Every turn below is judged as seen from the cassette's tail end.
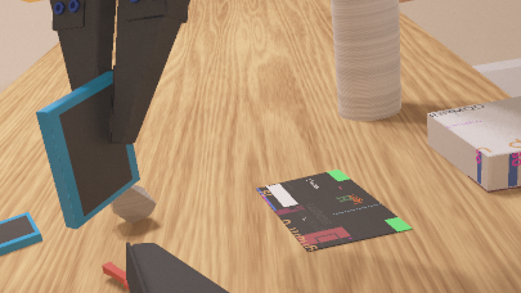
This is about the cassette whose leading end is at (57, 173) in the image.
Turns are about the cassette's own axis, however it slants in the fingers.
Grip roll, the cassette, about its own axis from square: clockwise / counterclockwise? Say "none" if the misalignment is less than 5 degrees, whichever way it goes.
none
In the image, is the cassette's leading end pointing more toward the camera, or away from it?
Toward
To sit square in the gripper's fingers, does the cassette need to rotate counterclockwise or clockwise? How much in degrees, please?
Clockwise, 2 degrees
